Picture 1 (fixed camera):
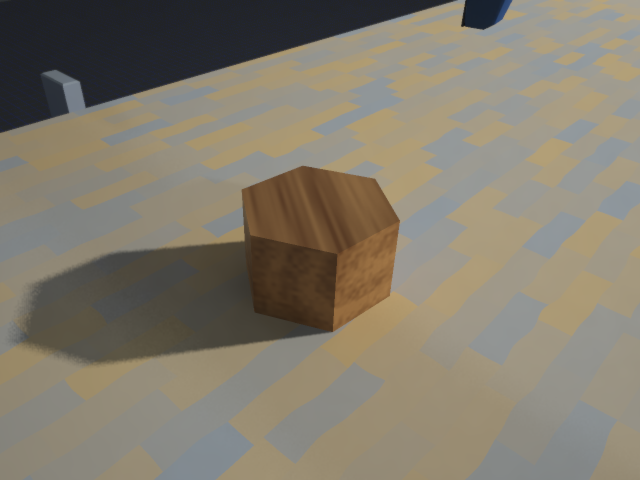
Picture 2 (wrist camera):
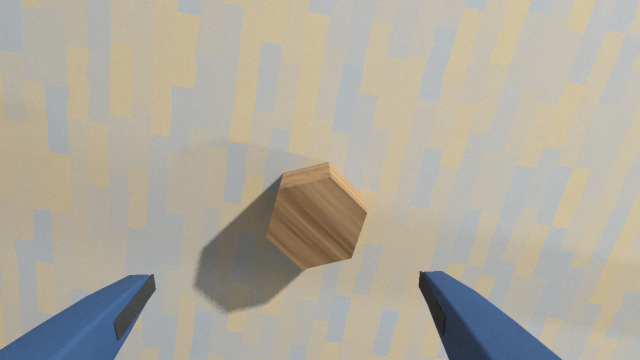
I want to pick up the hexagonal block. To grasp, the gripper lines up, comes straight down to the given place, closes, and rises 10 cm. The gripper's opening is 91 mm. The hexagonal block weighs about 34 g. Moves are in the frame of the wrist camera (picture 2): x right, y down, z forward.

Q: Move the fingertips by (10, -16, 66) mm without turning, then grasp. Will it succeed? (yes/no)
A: yes

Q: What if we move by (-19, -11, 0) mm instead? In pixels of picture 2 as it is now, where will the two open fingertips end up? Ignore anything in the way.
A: (100, 248) and (365, 245)
